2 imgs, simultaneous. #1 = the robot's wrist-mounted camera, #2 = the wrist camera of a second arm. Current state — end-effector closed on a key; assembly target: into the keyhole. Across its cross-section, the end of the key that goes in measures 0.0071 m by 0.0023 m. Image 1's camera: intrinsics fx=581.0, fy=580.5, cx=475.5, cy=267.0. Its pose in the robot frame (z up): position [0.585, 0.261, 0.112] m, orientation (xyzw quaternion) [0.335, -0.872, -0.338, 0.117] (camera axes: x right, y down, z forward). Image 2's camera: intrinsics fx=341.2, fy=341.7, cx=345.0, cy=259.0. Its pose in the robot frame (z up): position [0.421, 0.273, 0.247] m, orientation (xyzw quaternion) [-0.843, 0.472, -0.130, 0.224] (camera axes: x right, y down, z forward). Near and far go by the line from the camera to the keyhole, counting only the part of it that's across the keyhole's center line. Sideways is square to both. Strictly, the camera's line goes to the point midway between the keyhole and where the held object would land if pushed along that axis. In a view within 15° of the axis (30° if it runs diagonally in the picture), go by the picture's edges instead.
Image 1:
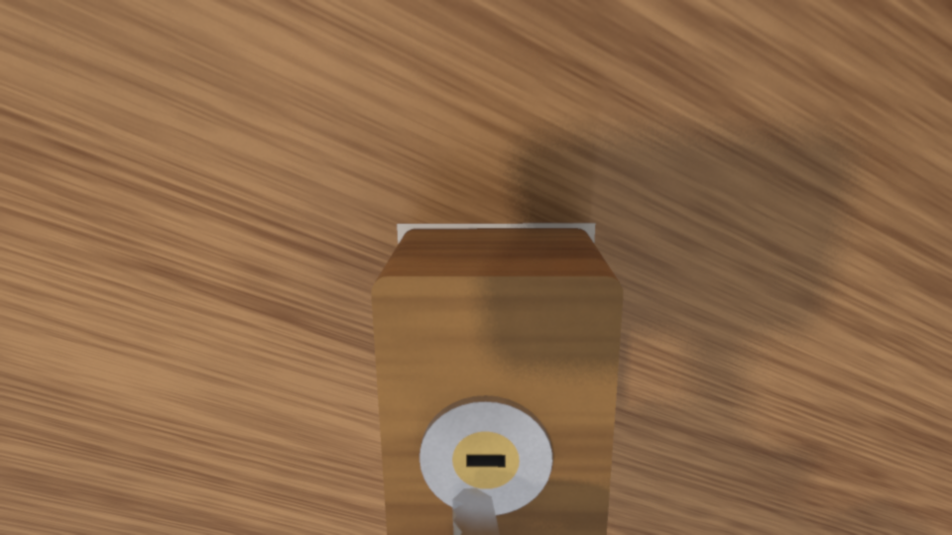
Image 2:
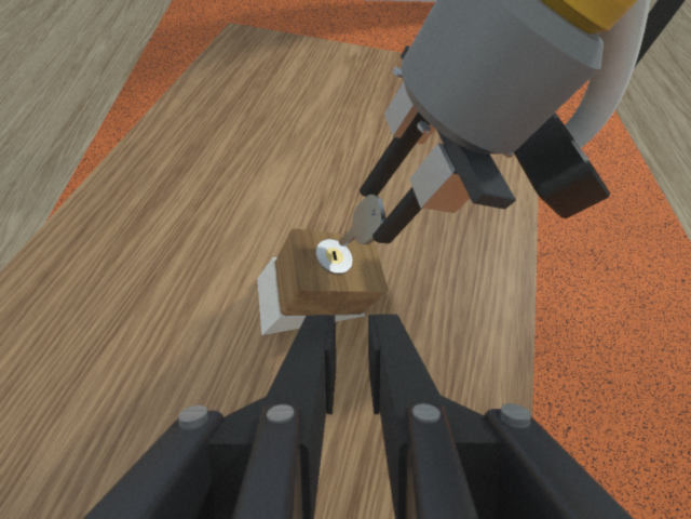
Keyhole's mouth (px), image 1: [485, 460]
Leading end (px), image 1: [469, 494]
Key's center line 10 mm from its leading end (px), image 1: [475, 529]
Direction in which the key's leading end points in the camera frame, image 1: [-0.10, -0.19, 0.98]
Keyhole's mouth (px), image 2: [334, 255]
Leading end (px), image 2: [340, 243]
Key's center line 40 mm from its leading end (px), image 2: [377, 212]
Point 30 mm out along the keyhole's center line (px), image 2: [354, 228]
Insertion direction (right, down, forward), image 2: [-0.42, 0.52, 0.74]
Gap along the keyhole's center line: 10.1 mm
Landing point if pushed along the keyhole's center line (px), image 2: [334, 252]
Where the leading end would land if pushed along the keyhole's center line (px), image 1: [471, 459]
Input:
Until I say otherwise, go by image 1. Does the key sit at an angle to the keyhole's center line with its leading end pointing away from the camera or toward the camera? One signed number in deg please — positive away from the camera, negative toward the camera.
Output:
6
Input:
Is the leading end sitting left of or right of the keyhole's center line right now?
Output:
Left
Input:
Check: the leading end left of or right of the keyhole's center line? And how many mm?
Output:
Left, 2.7 mm
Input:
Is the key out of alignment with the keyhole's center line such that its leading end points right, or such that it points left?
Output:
Left
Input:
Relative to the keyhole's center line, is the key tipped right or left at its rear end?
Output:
Right
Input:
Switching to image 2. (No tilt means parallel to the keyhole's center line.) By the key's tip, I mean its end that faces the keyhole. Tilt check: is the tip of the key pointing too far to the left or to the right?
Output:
left
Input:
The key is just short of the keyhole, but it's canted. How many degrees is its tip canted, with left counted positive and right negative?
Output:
+9°
